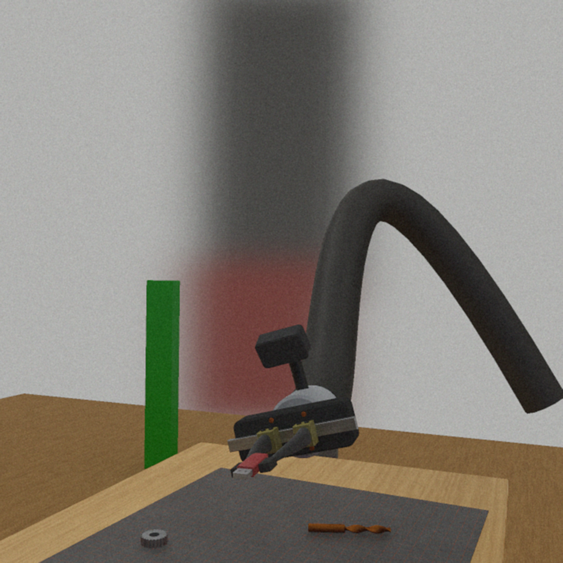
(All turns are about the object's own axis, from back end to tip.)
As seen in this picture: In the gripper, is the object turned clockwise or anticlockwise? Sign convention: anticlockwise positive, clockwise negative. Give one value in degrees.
-14.3
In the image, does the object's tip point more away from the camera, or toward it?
toward
